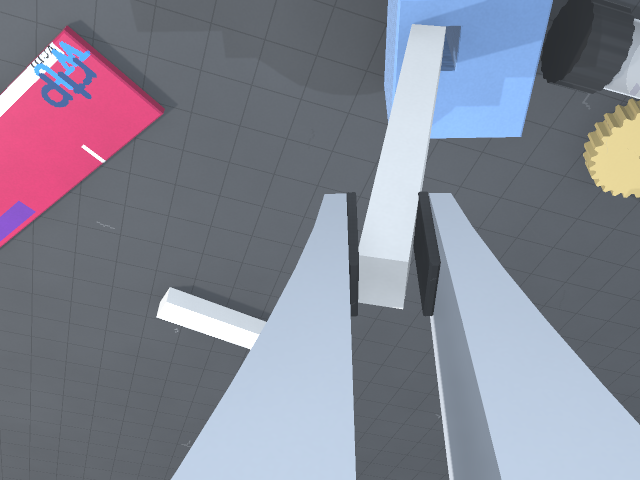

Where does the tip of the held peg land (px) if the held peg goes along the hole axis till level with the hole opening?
[426, 45]

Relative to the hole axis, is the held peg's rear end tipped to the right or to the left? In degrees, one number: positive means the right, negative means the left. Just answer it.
-11

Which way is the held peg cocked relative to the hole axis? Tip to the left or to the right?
right

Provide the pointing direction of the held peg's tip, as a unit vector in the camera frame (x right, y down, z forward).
[0.21, -0.70, 0.68]

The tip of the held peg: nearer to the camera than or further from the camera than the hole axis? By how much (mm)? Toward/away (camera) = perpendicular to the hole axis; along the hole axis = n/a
2.4 mm nearer

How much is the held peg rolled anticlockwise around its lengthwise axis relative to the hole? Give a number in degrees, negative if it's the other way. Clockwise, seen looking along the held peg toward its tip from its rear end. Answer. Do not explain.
0

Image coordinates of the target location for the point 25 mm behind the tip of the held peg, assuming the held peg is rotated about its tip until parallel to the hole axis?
[437, 99]

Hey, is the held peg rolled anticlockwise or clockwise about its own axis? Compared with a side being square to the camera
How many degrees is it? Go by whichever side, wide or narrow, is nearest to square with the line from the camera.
5° anticlockwise

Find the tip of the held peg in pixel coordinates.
[426, 47]

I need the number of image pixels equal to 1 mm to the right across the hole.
3.8

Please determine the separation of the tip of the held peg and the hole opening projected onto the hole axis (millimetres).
1.1

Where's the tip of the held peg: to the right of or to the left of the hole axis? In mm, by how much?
3.6 mm left

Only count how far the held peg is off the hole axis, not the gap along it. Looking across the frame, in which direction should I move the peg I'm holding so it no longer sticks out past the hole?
To the right.
